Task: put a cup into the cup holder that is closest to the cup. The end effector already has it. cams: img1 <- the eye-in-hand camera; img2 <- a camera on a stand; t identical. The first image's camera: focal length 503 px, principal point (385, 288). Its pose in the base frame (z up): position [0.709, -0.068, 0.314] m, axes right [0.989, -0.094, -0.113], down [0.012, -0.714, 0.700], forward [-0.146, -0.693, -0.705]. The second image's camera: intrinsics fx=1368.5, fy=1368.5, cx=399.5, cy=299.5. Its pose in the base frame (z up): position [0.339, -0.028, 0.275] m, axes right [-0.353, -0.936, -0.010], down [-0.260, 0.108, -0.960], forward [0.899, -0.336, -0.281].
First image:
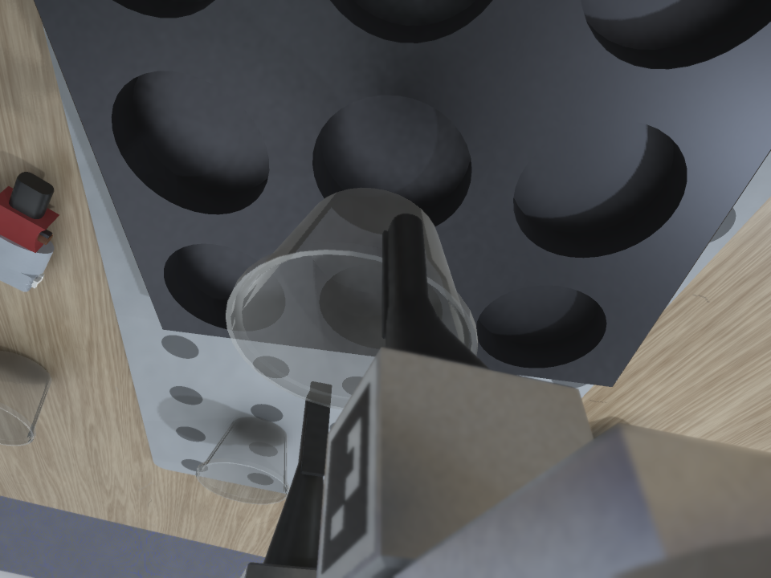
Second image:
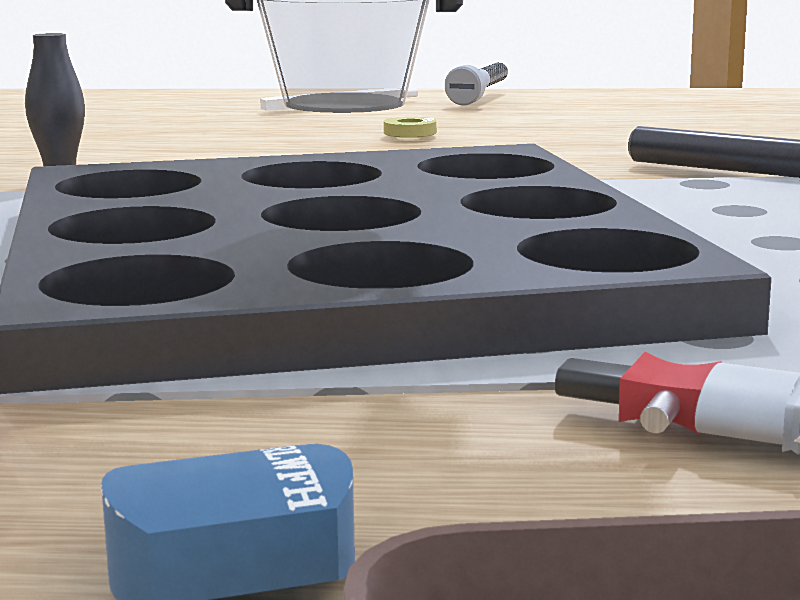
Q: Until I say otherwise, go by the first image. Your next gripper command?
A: It's lined up and straight, so slide it straight in.
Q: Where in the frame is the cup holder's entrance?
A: (391, 173)
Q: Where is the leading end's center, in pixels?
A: (371, 245)
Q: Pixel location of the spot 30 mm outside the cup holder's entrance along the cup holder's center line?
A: (377, 241)
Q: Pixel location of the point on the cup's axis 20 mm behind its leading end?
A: (358, 307)
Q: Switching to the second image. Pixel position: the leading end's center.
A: (344, 103)
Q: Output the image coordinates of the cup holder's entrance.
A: (341, 212)
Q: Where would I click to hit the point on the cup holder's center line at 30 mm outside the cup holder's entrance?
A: (338, 103)
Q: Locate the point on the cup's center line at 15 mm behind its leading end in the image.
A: (343, 47)
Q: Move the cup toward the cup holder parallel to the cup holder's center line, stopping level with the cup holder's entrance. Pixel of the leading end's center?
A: (346, 213)
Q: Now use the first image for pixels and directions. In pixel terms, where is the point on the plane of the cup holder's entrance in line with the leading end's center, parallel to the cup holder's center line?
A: (385, 176)
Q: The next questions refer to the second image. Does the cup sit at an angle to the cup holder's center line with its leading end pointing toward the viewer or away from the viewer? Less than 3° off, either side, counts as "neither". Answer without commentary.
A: neither
